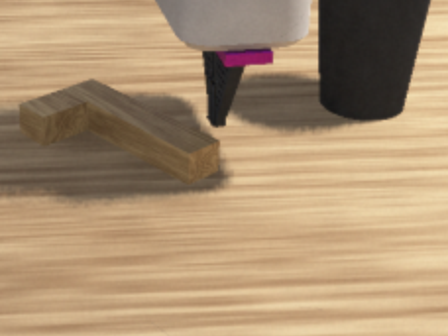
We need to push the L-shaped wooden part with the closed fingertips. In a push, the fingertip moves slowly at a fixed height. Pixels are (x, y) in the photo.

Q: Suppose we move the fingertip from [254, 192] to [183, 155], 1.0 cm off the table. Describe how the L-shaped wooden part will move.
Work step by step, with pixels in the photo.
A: In the photo, it goes mostly left.
The center of mass is at [117, 125].
The push's line passes through the center of mass.
Pushing left, through the center of mass, slides it with almost no turn.
Answer: It slides along with almost no turn.
